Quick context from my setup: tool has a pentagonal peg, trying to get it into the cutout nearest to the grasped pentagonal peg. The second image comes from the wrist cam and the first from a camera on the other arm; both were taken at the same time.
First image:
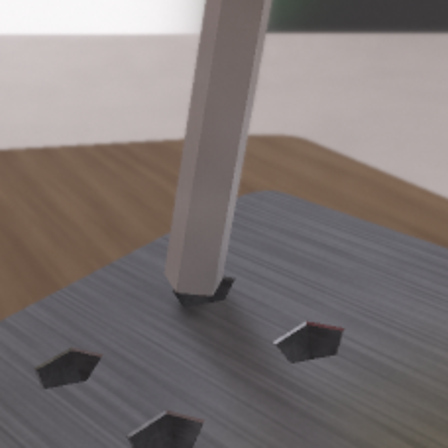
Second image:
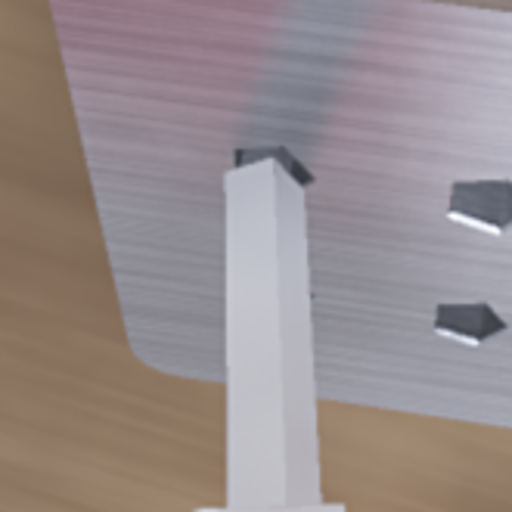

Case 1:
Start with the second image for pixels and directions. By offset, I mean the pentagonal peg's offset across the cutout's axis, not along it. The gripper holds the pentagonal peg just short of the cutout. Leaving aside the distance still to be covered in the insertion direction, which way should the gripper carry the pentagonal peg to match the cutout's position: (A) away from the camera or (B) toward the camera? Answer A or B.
B
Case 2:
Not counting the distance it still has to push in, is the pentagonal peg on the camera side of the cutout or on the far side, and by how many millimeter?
On the far side, 1.3 mm.
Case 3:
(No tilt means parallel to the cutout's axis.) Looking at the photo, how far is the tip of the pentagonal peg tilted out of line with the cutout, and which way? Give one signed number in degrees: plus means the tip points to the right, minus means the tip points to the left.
-9°
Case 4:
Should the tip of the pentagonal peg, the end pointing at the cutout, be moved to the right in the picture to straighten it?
Yes
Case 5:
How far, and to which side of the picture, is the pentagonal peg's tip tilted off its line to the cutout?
9° to the left
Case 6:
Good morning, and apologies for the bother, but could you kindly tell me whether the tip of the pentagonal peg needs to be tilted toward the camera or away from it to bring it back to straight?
Toward
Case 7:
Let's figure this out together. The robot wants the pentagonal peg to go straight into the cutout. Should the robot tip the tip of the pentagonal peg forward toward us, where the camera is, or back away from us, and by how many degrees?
Forward toward us, 18 degrees.
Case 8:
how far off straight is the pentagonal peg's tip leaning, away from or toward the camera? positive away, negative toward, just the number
+18°
